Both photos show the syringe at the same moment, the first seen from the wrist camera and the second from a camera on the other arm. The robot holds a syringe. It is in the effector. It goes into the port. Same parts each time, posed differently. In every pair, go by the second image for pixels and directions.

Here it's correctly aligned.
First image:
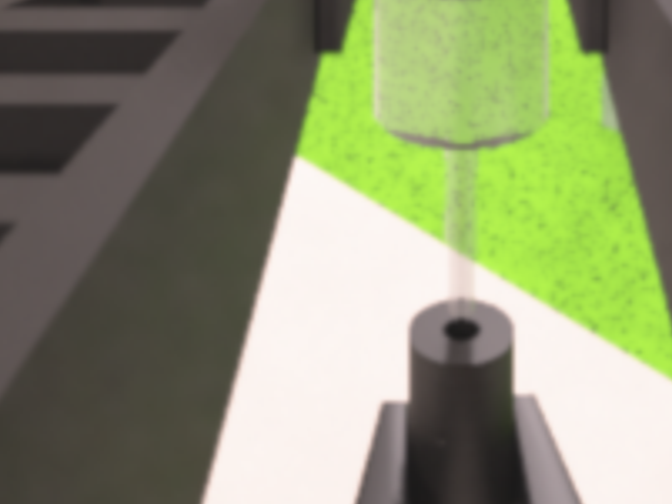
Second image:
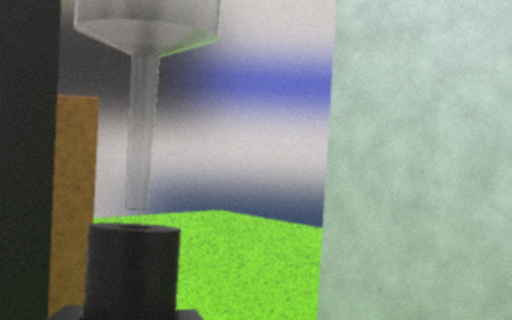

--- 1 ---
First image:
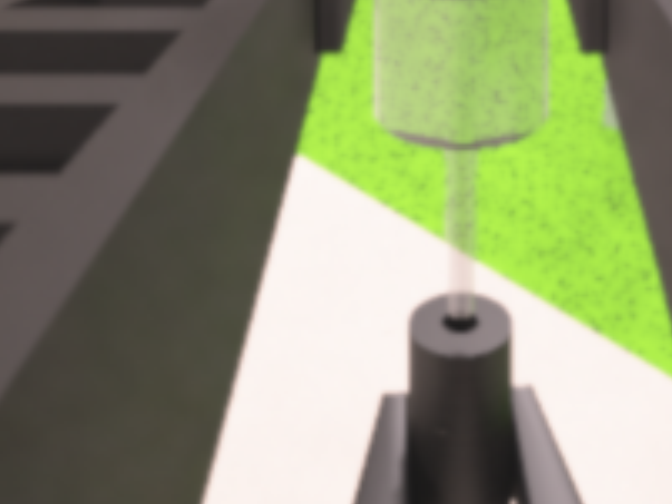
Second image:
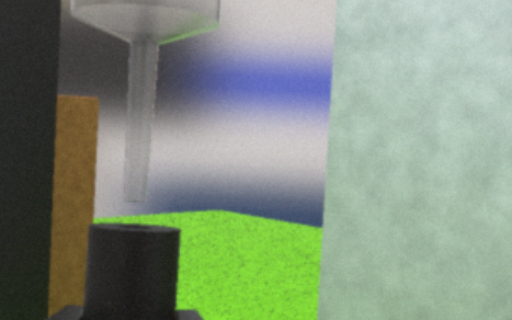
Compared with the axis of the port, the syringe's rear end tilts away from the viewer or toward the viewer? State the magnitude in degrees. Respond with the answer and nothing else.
0°
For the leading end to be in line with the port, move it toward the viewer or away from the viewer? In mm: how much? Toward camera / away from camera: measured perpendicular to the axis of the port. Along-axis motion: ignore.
3 mm away
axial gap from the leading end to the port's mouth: 4 mm

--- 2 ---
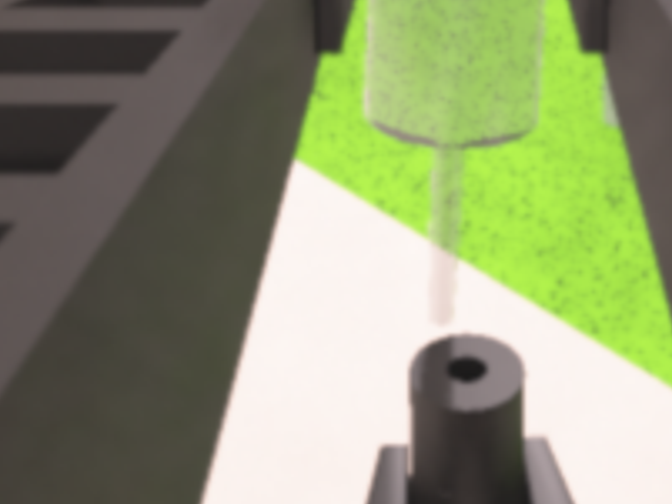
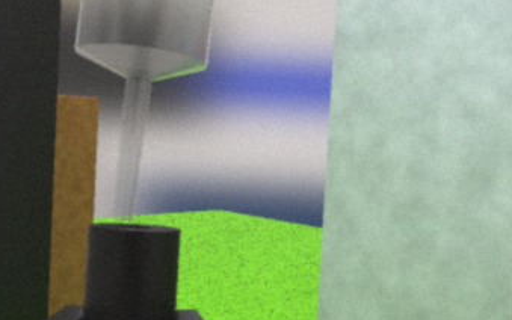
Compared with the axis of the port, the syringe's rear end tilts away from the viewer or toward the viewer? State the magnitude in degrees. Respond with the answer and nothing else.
2° away
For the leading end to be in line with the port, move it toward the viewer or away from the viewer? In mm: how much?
9 mm toward
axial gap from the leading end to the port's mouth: 0 mm

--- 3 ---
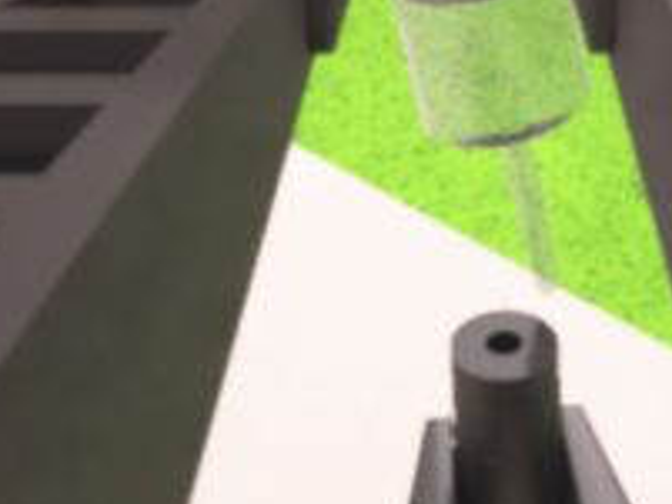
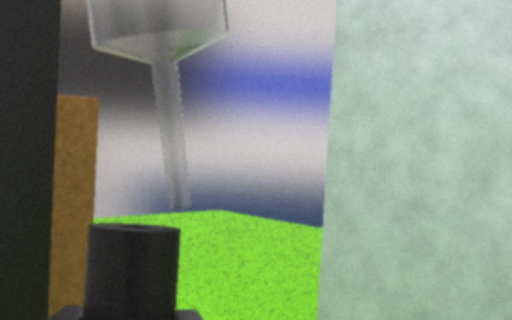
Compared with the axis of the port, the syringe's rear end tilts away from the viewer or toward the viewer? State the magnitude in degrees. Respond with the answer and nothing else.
2° toward
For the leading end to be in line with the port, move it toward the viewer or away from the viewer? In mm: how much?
5 mm toward
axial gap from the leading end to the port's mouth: 3 mm
